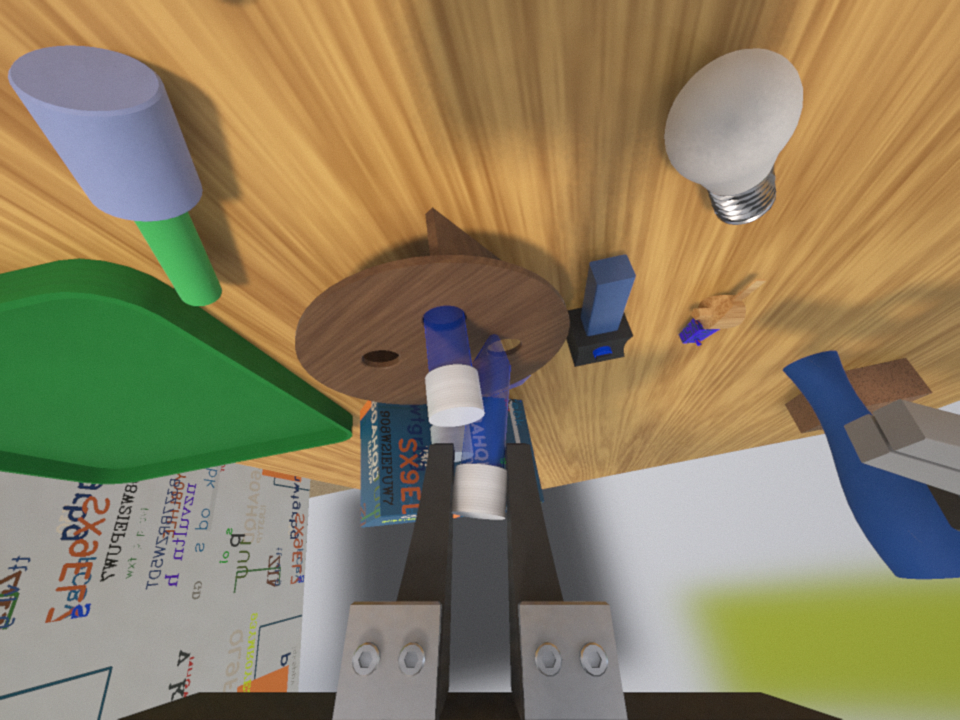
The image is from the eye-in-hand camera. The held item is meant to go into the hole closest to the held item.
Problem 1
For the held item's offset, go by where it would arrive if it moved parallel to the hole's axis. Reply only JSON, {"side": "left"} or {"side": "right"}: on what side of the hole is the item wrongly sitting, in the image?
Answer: {"side": "left"}
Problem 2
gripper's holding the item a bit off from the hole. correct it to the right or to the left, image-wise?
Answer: to the right
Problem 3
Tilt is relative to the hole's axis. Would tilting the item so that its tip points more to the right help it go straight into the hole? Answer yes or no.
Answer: no
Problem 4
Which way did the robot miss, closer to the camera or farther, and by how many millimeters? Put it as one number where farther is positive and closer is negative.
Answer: -10.4 mm
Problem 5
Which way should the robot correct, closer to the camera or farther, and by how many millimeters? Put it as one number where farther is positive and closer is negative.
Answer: +10.4 mm
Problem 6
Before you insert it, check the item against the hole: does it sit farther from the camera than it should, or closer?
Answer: Closer
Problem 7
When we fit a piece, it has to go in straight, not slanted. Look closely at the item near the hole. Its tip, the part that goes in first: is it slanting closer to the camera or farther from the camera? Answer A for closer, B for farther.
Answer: B
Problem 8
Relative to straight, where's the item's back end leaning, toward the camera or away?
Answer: It's leaning toward the camera.
